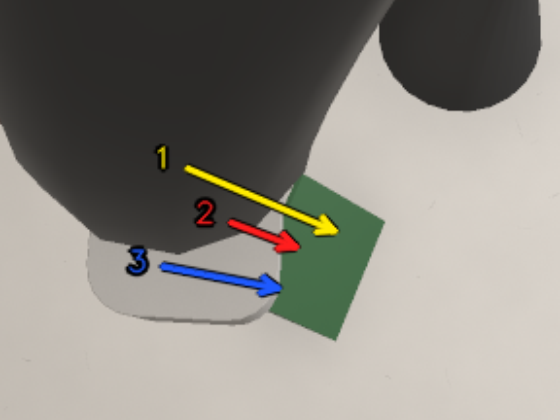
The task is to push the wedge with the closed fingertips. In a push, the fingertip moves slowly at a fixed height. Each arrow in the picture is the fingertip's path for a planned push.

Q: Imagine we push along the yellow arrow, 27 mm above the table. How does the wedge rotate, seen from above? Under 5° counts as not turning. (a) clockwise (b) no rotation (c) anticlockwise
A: a

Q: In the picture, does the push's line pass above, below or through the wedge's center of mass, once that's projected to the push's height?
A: Above it

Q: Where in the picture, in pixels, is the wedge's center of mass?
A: (304, 254)

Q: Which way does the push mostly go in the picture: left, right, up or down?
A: right
